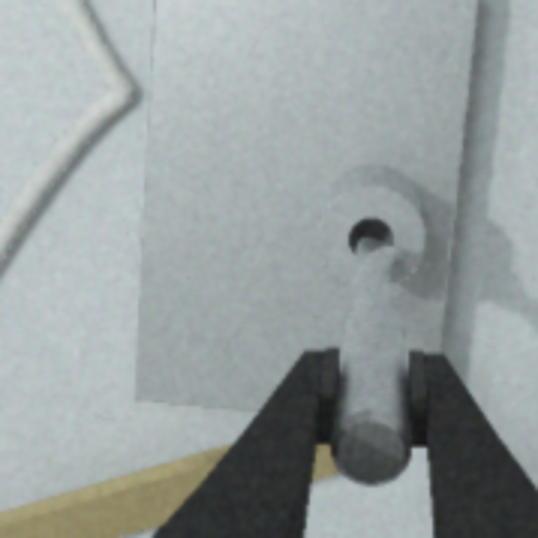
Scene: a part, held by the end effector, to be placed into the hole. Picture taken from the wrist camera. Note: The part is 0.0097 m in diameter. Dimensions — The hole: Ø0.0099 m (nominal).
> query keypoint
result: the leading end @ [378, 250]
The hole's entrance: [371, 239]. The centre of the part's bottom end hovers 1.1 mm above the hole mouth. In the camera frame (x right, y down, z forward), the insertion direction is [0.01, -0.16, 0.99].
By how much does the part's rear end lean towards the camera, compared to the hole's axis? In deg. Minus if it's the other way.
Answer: 0
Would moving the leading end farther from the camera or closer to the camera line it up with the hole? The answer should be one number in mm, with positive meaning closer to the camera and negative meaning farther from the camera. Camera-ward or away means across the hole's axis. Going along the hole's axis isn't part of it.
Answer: 2
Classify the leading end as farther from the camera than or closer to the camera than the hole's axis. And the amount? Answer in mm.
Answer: 2 mm farther
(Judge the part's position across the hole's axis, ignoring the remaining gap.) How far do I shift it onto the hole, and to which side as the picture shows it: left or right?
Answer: 2 mm to the left
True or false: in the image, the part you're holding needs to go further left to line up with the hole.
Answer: True
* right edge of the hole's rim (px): [393, 240]
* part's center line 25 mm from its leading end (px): [377, 286]
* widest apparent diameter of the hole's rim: 46 px
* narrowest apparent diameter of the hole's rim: 44 px
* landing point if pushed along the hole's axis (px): [379, 249]
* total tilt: 0°
